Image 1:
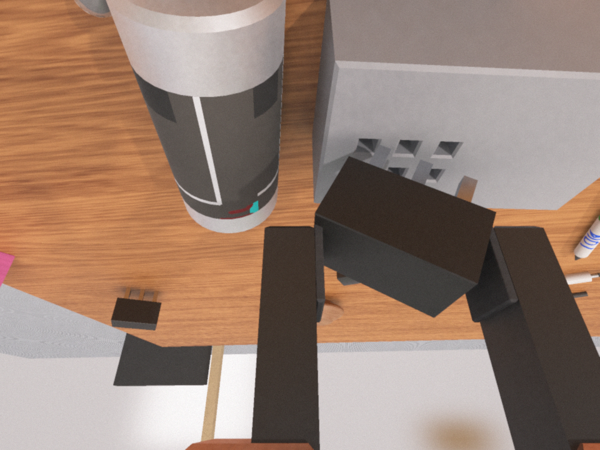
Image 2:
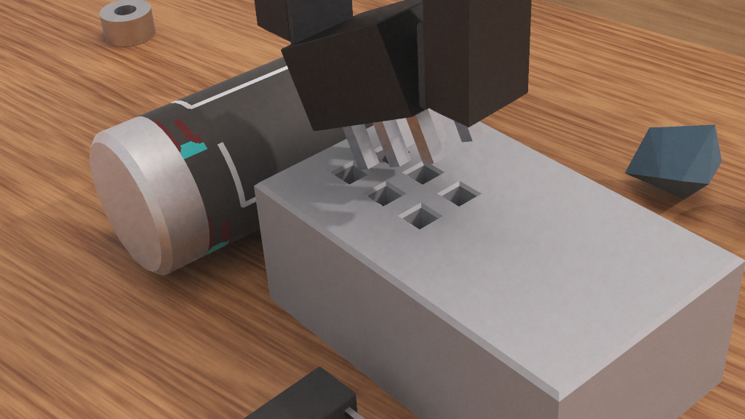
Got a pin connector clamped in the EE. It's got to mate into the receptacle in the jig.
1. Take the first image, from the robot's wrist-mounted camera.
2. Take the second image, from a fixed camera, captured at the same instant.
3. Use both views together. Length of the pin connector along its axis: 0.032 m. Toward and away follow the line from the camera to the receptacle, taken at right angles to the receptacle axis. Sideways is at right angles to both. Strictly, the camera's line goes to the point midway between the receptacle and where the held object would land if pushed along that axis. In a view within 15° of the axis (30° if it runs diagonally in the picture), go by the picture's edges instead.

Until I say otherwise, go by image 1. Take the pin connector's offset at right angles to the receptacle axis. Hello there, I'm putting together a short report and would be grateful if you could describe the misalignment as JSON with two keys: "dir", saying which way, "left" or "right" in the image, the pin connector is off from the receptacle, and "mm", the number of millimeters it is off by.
{"dir": "right", "mm": 4}

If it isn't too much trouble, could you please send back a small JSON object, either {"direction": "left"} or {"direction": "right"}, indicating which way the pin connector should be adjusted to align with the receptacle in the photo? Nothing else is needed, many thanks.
{"direction": "left"}

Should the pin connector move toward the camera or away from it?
away

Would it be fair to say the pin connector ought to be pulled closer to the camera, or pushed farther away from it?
pushed

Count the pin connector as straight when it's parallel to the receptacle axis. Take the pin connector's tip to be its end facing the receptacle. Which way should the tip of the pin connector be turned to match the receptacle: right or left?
Left

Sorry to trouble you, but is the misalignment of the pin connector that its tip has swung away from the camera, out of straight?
Yes

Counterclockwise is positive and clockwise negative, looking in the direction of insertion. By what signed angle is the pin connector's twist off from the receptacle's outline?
+3°

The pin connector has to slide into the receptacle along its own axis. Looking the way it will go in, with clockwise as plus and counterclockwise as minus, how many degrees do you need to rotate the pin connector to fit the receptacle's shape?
+3°

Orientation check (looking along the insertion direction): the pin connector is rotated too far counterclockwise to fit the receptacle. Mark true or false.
True
